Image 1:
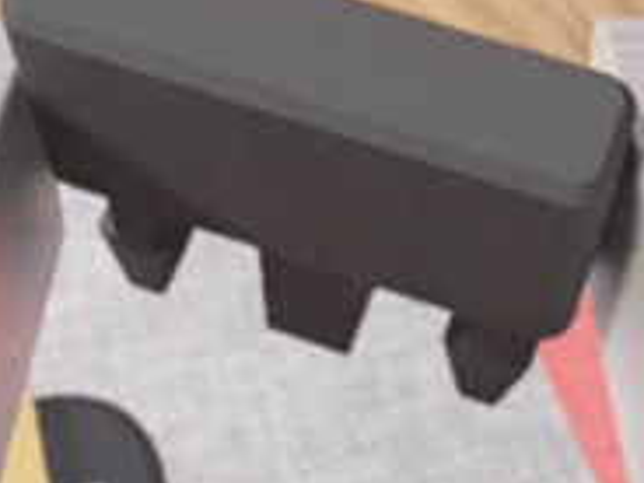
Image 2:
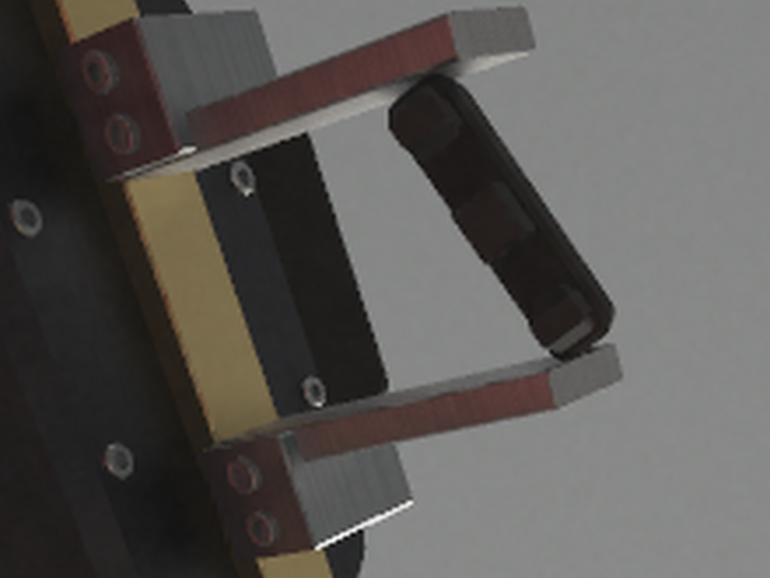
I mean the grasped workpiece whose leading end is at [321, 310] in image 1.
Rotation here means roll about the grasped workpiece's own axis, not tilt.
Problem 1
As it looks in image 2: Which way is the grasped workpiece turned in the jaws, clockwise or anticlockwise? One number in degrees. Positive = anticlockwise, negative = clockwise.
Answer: +20
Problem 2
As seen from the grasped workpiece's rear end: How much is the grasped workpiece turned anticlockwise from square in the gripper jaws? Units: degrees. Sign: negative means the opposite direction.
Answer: -20
